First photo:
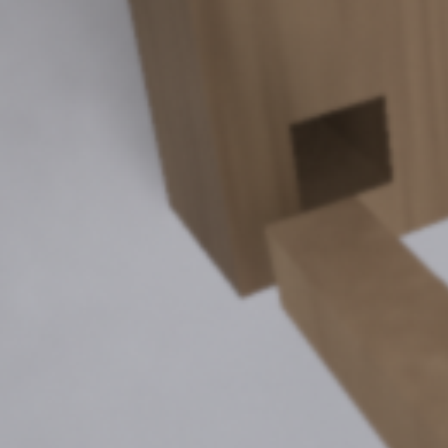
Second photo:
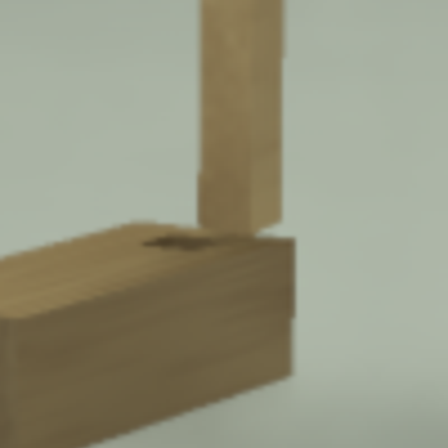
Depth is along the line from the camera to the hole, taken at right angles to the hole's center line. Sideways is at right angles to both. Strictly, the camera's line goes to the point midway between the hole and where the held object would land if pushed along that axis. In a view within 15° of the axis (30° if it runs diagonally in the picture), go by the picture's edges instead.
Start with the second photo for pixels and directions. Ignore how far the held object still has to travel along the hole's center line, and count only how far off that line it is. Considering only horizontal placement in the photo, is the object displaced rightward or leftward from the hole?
It's displaced rightward.

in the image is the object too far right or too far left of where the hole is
too far right

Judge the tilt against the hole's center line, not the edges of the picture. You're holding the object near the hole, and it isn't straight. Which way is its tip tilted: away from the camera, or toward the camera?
away

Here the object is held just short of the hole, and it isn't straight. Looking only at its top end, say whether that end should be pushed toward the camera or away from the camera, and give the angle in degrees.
Away from the camera, 6°

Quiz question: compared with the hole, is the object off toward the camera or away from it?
Away from it
